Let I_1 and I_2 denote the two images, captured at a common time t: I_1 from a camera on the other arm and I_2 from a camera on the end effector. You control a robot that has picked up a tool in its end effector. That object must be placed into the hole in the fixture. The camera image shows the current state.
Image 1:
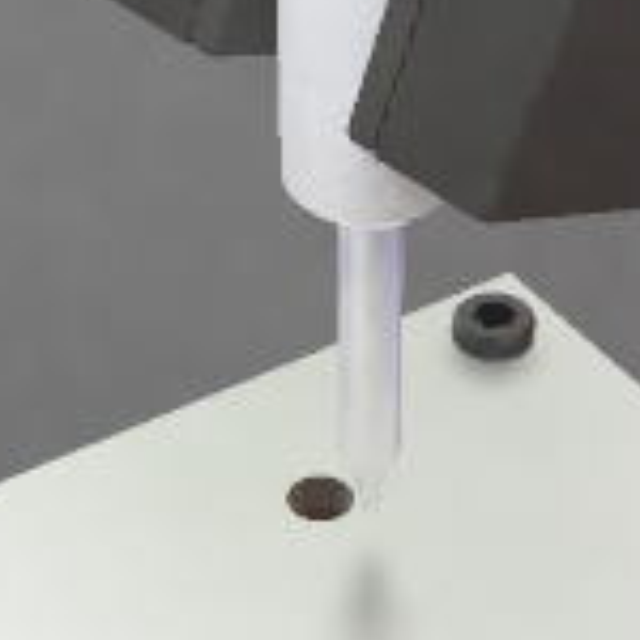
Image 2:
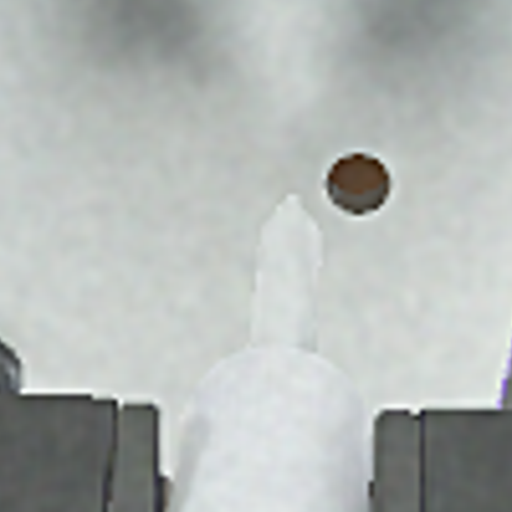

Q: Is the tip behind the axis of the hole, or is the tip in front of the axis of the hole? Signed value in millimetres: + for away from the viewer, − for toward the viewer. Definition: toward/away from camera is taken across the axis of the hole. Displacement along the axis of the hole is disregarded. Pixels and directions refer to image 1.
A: -3.0
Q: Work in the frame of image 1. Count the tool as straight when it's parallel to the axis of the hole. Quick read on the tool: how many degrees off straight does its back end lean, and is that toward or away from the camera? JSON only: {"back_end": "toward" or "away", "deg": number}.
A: {"back_end": "toward", "deg": 3}
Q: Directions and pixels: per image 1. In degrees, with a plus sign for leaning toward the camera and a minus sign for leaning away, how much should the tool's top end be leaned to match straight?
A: -3°
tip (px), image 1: x=370, y=510
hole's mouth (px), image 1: x=320, y=498
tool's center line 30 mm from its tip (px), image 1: x=370, y=134
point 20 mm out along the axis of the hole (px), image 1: x=319, y=251
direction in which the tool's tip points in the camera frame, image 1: [0.01, 0.74, 0.68]
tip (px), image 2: x=293, y=197
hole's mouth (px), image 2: x=358, y=184
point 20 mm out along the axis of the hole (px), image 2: x=369, y=354
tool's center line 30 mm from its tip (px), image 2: x=274, y=462
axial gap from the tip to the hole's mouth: 1.7 mm
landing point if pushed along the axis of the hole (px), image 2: x=293, y=185
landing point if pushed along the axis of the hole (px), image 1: x=370, y=530
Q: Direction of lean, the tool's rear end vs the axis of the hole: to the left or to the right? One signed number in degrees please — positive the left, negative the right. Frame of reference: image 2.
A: 2
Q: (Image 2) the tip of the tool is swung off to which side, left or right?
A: right
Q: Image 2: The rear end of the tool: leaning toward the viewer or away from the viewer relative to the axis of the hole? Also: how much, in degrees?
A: toward, 3 degrees
